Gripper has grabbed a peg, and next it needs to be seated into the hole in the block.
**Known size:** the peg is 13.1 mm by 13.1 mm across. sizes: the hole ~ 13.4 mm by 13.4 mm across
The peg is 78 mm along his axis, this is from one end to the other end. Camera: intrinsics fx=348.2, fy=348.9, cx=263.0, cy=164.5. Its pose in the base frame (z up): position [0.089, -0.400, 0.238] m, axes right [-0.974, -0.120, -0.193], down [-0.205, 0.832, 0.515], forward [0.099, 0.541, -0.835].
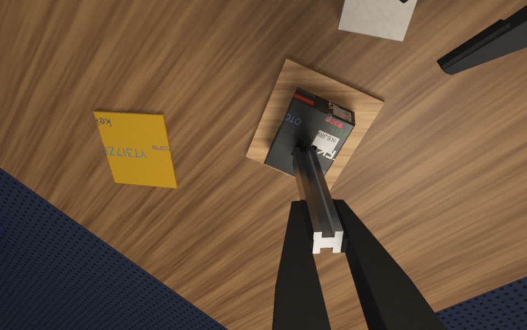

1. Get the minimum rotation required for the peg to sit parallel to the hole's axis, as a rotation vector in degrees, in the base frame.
[-2, 14, 0]

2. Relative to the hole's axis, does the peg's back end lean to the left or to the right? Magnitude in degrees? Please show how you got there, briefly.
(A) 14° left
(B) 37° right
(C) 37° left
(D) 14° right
Leading end at (303, 155)
50 mm back along its center line: (316, 204)
If it were straight, that would be at (293, 203)
The difference has a component of 22.8 px to the right
At about 1.93 px/mm, that's 22.8 / 1.93 = 11.8 mm
Its back end leans asin(11.8 / 50) = 14° that way, so its leading end points to the left
=> D

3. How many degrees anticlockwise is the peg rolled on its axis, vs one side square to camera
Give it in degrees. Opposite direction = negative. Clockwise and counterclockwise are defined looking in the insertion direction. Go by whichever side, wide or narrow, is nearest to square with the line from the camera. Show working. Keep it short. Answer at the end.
Across its leading end, its midline runs from (292, 156) to (313, 155)
Square to the camera, that would run from (293, 158) to (312, 153)
So it's rolled about 16° clockwise
=> -16

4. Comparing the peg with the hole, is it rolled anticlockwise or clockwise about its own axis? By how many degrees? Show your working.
Across its leading end, its midline runs from (292, 156) to (313, 155)
Matched to the hole, that would run from (293, 153) to (312, 158)
So it's rolled about 21° anticlockwise
=> 21° anticlockwise

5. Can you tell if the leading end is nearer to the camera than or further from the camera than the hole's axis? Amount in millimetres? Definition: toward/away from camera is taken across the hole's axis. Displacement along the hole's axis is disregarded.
0.0 mm

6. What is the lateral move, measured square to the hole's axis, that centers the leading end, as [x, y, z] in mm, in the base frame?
[0.0, 0.0, 0.0]
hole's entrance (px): (304, 150)
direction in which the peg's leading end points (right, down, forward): [-0.05, -0.53, 0.85]
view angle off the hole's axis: 29°
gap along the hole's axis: 6.9 mm
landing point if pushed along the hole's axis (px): (304, 150)
